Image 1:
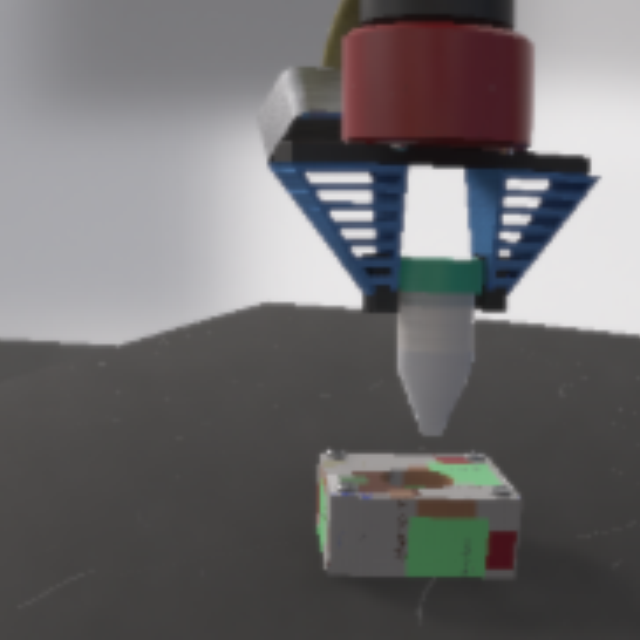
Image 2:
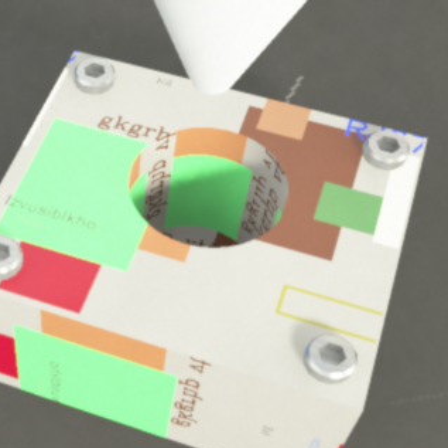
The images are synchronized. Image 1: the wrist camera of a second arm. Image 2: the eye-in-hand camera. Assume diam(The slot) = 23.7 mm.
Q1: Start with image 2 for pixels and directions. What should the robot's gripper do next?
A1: Swing the grasped vial's rear end 3° away from the viewer, pivoting on its leading end. Move the grasped vial 2.0 mm to the right and 5.2 mm toward the viewer. Then guide it straight in.
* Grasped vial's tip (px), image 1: (431, 434)
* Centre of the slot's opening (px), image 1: (417, 478)
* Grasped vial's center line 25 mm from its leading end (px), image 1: (434, 353)
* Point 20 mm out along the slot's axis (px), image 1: (420, 416)
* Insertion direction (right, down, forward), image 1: [0.00, 0.94, 0.34]
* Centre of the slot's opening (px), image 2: (207, 184)
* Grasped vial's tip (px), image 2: (211, 79)
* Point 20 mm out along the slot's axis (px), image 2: (227, 79)
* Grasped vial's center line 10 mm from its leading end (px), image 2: (220, 20)
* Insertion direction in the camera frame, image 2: [0.02, 0.53, 0.85]
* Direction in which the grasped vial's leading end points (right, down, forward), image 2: [0.03, 0.49, 0.87]
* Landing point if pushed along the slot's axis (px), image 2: (198, 157)
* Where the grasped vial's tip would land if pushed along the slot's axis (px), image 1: (428, 483)
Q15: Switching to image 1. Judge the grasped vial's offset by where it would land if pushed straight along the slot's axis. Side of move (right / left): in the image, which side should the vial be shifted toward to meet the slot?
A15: Left
